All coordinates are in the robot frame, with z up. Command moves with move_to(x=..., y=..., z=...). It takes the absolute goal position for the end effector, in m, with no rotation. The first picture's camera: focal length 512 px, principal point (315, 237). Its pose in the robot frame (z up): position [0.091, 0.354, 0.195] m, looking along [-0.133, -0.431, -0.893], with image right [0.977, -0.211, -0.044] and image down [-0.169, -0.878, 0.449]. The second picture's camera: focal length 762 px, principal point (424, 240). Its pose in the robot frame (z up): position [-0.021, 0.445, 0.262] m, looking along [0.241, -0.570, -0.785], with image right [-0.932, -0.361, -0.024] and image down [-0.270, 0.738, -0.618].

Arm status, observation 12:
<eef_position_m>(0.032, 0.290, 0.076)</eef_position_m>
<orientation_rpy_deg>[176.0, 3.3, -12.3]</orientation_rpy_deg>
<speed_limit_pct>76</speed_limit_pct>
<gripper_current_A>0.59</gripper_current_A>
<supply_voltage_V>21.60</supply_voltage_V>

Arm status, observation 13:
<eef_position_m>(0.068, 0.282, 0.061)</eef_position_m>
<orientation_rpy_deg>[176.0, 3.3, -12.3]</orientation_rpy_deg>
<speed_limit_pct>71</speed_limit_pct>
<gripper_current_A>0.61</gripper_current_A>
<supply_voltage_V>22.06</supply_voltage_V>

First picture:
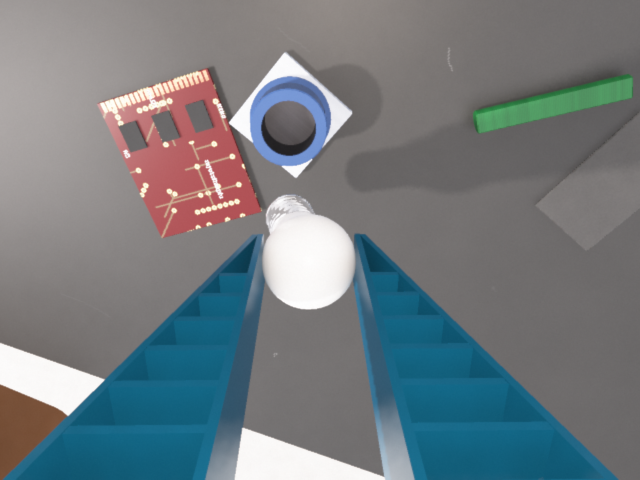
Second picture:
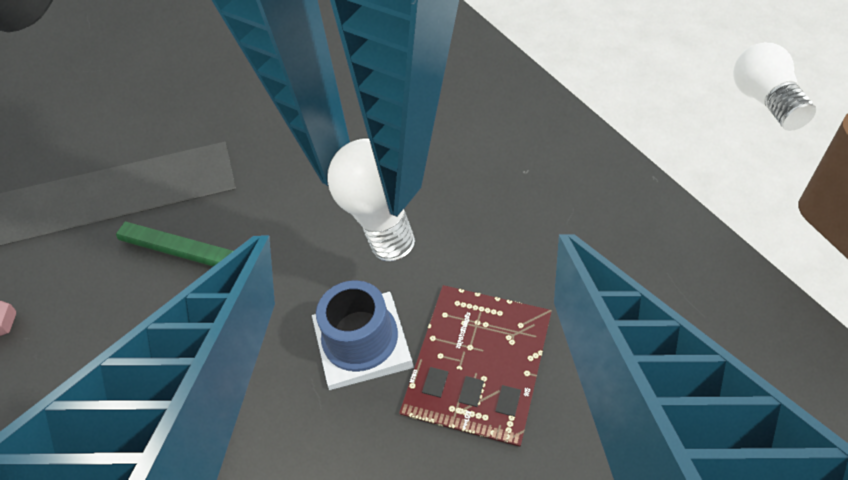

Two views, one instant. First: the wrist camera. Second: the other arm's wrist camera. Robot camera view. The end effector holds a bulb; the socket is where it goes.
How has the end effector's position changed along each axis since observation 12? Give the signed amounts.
(0.036, -0.008, -0.015)

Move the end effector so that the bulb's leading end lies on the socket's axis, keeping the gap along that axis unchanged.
move_to(x=0.074, y=0.311, z=0.059)

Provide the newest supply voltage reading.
22.06 V
